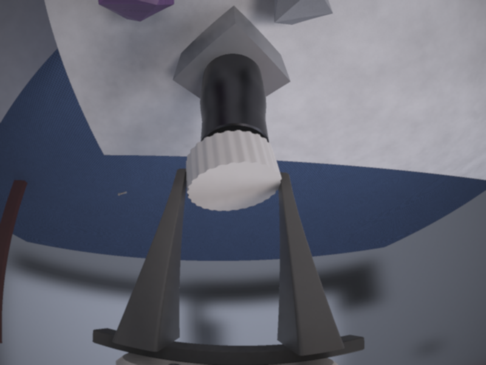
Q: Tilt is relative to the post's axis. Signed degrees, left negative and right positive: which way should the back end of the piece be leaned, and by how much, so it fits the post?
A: -6°

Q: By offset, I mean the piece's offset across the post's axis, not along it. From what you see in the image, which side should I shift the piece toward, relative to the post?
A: The right

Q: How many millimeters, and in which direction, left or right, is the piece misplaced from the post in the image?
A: 2.6 mm, left

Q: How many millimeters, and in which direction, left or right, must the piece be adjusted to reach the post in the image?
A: 2.6 mm, right

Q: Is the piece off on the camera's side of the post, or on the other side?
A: the camera's side
